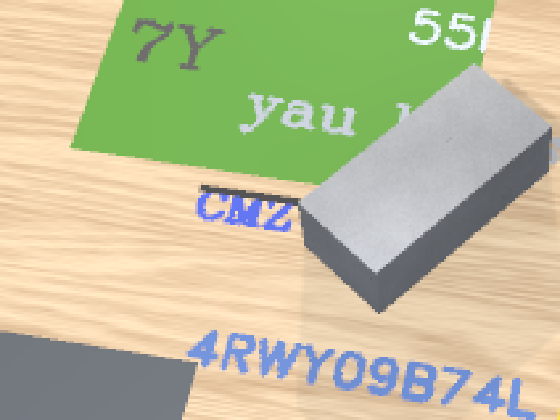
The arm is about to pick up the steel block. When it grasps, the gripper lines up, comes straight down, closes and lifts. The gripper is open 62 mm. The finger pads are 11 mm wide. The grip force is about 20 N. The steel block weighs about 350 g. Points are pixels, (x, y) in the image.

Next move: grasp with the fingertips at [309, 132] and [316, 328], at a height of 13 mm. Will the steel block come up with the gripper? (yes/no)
no
